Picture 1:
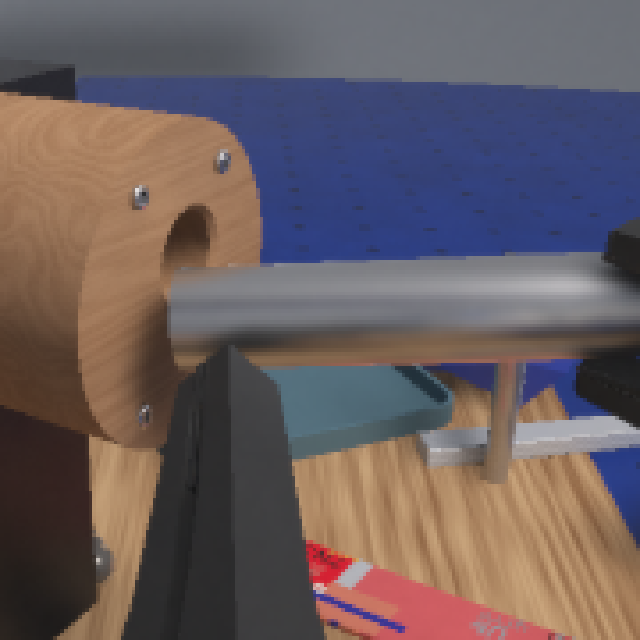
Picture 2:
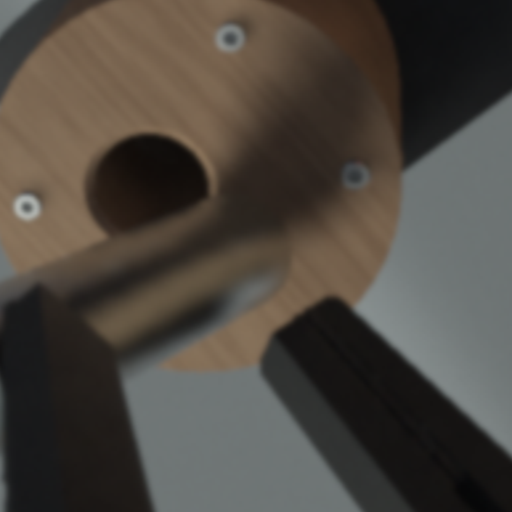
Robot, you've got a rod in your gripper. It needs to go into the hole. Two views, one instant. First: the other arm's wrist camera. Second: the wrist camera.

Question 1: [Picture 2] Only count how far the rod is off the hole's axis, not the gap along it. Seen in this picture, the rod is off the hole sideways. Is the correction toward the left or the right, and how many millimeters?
Toward the left, 17.5 mm
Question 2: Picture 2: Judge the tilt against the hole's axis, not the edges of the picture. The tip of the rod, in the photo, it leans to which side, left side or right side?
right
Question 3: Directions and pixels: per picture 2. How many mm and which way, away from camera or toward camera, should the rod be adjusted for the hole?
3.7 mm toward the camera.
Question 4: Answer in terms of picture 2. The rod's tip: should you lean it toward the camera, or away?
toward
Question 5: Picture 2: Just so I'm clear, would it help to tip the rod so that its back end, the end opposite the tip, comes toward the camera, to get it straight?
No
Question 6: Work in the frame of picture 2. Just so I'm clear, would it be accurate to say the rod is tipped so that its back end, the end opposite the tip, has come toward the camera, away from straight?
Yes
